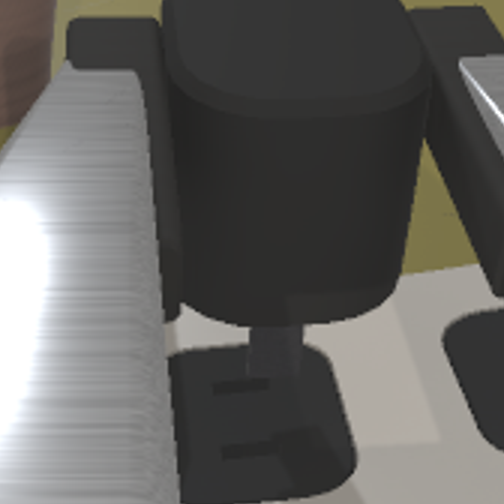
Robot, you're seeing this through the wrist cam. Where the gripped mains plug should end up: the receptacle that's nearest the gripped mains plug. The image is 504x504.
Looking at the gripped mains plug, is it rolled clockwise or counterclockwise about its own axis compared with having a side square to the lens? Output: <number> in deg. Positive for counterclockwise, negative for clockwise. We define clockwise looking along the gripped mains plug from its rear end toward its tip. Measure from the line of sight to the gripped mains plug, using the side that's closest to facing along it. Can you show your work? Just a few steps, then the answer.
Across its tip, its midline runs from (241, 340) to (290, 338)
Square to the camera, that would run from (241, 337) to (290, 341)
So it's rolled about 11° counterclockwise
So: 11
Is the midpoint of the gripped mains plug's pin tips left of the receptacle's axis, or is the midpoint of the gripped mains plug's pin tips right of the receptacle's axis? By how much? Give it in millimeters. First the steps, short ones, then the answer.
Tip at (265, 339), receptacle at (245, 416)
Gap along the axis ≈ 9.5 mm
Pushed straight in, it lands at (267, 393)
Its miss has a component of 21.8 px right
Scale that way ≈ 7.73 px/mm
Offset = 21.8 / 7.73 = 2.8 mm
So: 2.8 mm right
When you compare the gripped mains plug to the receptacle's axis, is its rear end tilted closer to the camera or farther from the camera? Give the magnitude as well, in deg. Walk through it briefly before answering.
If it were straight, the gripped mains plug would be seen about 51° from end-on
It's seen about 45° from end-on
Its rear end leans 51 - 45 = 6° closer to the camera, so its tip points farther from the camera
So: 6 degrees closer
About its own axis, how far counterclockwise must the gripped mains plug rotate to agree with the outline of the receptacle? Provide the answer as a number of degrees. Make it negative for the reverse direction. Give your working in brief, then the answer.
Across its tip, its midline runs from (241, 340) to (290, 338)
Matched to the receptacle, that would run from (241, 340) to (290, 338)
So it's rolled about 0°
So: 0
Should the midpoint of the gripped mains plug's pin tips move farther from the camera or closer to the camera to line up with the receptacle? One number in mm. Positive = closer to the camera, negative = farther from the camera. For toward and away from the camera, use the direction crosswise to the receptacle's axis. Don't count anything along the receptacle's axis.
4.5
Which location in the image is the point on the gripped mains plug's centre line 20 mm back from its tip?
(276, 221)
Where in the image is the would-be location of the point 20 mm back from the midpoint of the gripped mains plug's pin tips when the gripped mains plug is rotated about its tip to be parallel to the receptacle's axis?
(261, 209)
